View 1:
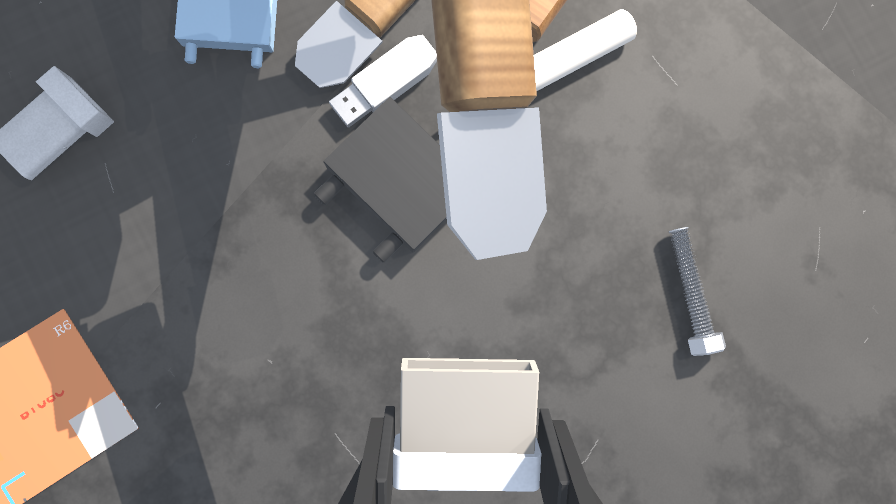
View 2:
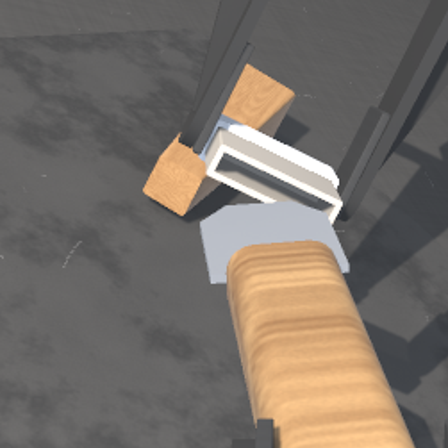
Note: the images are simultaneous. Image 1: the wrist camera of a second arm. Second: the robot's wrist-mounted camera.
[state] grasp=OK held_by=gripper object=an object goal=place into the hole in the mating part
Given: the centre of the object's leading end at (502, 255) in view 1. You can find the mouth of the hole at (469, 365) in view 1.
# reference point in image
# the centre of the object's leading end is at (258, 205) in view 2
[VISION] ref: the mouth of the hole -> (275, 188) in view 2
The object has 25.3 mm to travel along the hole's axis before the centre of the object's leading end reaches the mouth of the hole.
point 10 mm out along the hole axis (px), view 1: (471, 322)
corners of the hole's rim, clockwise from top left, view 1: (408, 360), (529, 362), (532, 370), (407, 368)
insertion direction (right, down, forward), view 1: [-0.03, 0.98, 0.22]
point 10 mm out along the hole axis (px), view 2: (278, 200)
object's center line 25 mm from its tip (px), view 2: (276, 259)
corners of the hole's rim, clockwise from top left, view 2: (224, 151), (335, 205), (325, 224), (214, 171)
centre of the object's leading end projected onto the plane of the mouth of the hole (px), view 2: (251, 174)
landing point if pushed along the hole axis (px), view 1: (497, 366)

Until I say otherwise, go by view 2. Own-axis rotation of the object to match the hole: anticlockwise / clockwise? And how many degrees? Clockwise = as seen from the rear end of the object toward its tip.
29° clockwise

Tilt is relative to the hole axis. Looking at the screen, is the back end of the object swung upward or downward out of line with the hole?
downward

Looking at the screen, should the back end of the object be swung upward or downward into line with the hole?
upward

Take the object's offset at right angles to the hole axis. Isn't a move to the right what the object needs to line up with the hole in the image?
Yes

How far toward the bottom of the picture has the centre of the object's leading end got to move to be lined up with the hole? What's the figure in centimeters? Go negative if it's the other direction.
0.3

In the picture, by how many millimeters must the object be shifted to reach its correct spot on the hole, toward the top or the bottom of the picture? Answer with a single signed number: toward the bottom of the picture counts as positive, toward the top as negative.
+3 mm

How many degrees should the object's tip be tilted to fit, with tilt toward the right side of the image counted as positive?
3°

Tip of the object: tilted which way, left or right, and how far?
3° to the left

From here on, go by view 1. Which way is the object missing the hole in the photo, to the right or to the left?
It's missing it to the right.

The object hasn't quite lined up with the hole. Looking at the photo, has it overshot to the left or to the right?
It has overshot to the right.
